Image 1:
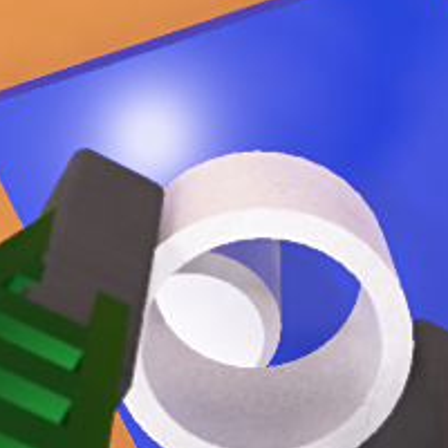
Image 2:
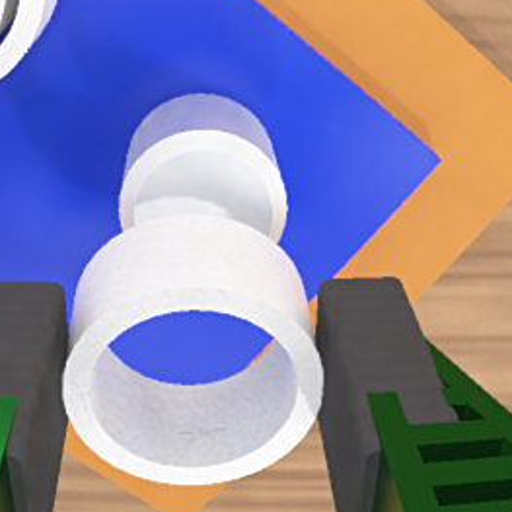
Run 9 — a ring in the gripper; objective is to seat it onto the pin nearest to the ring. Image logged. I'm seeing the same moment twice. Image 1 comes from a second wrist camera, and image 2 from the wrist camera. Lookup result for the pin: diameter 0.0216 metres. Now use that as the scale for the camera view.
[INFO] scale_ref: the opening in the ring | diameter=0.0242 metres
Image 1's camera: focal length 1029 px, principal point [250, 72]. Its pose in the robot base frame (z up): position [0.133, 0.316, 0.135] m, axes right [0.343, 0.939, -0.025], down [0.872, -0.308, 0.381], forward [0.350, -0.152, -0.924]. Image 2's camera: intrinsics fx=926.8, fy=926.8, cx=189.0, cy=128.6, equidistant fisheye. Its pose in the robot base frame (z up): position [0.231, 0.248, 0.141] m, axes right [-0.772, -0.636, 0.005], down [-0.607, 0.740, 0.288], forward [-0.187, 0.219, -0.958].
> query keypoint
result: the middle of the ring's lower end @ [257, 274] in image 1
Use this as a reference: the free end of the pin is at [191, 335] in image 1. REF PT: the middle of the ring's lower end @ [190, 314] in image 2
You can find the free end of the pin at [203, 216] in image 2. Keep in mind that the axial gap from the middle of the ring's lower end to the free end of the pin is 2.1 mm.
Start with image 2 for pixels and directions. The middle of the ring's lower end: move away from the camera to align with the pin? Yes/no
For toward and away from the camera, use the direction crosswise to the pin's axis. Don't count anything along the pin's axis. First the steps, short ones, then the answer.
Image 2: leading end at [190, 314], pin at [203, 216]
Image 1: leading end at [257, 274], pin at [191, 335]
Let g be the gap along the axis, d the offset away from image 2's camera, and s the offset to the right in image 2
s ≈ -2.1 mm
In image 2 it looks 12.6 mm out along the axis: 0.38 g + 0.93 d + 0.02 s = 12.6
In image 1 it looks -7.6 mm out along the axis: 0.6 g - 0.74 d - 0.29 s = -7.6
Solving: g = 2.1 mm, d = 12.8 mm
So: No
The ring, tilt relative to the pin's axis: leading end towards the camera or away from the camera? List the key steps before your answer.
If it were straight, the ring would be seen about 28° from end-on
It's seen about 35° from end-on
Its rear end leans 35 - 28 = 7° away from the camera, so its leading end points towards the camera
So: Towards
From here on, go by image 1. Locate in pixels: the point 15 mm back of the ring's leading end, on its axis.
[261, 342]
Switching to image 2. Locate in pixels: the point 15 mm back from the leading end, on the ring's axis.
[193, 387]
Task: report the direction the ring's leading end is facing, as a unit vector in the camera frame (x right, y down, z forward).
[-0.02, -0.41, 0.91]
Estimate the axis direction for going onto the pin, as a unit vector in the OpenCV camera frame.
[-0.01, -0.29, 0.96]
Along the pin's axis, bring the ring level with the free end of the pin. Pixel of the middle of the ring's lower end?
[190, 306]
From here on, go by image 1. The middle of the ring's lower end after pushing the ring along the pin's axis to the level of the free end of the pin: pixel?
[257, 264]
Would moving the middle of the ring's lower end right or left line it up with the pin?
Left
